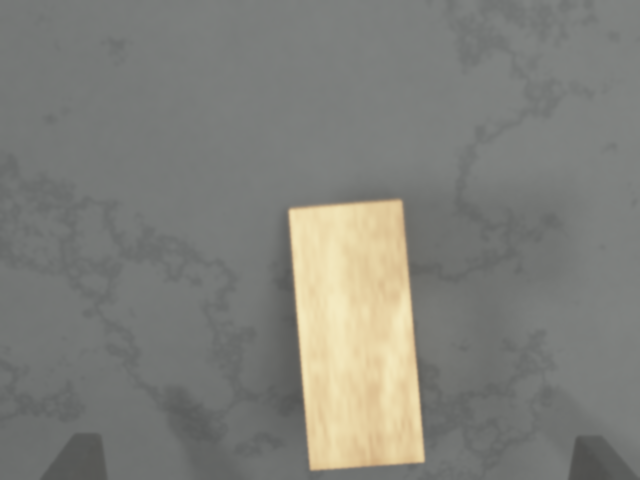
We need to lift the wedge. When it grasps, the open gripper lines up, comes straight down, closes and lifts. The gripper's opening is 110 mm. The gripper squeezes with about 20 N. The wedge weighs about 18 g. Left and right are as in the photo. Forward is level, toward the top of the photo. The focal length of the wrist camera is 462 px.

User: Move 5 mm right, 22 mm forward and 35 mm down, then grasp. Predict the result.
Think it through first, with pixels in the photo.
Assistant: Open fingertips: (166, 312) and (537, 314)
Their height above the table: 4 mm
Way in: clear.
The fingers overlap it by 11 mm from their tips.
Width at the pads: 32 mm
Once gripped, the pads press on it about 5° from head-on.
Weight: about 18 g
Center of mass: (356, 354), 11 mm horizontally from the middle of where it's gripped
The pads can hold that.
Answer: It's held firmly, and lifts cleanly.

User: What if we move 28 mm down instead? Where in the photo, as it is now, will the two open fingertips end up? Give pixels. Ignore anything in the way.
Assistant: (148, 389) and (520, 391)

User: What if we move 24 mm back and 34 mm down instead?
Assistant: (162, 445) and (504, 446)

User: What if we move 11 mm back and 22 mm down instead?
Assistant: (144, 435) and (524, 436)

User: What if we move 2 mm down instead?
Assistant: (109, 453) and (566, 455)

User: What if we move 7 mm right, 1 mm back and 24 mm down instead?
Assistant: (168, 400) and (552, 402)
